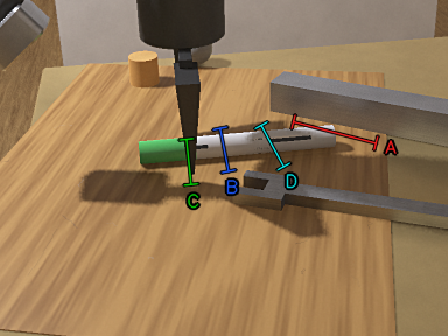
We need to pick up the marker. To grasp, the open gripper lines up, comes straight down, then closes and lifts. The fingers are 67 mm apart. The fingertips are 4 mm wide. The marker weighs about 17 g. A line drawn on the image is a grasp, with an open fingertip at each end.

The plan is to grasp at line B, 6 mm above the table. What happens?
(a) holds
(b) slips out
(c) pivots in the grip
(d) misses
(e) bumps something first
a
